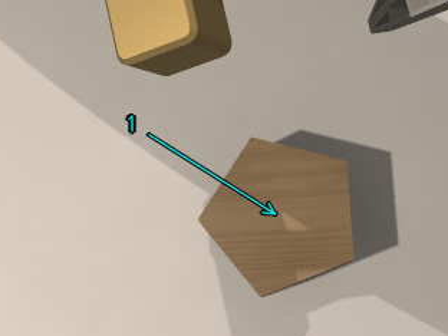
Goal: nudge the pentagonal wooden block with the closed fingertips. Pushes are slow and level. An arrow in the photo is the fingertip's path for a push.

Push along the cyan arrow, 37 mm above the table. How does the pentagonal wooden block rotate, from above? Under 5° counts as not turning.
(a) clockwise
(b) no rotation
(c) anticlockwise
b
